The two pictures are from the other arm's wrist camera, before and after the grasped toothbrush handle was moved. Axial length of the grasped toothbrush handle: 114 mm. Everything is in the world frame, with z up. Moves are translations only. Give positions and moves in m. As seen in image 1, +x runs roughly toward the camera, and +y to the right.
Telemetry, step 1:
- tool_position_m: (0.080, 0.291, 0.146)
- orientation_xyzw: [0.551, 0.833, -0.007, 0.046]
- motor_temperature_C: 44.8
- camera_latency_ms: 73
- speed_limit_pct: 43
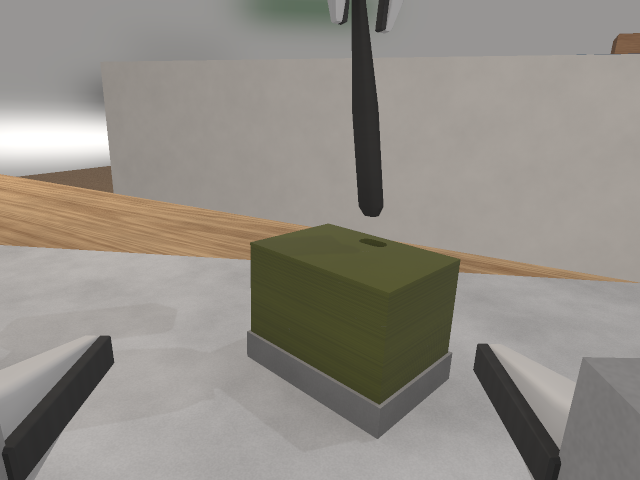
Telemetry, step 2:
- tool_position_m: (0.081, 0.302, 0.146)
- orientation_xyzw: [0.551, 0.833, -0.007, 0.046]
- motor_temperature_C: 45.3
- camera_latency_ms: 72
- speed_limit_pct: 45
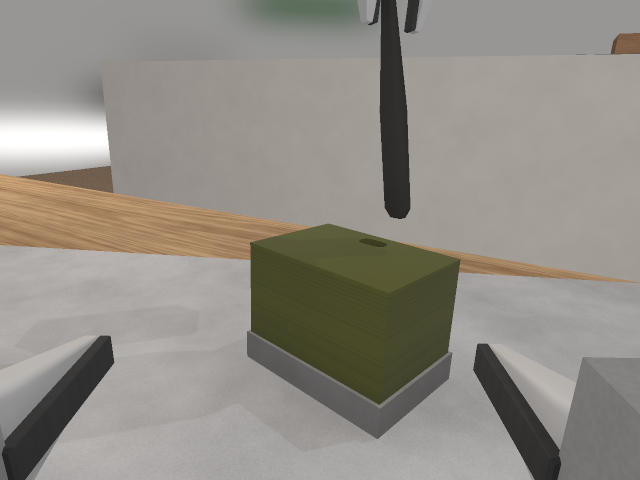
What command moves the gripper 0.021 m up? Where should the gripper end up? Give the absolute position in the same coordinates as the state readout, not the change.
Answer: (0.081, 0.302, 0.167)

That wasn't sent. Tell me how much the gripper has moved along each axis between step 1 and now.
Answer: (0.001, 0.011, 0.000)

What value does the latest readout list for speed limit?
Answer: 45%
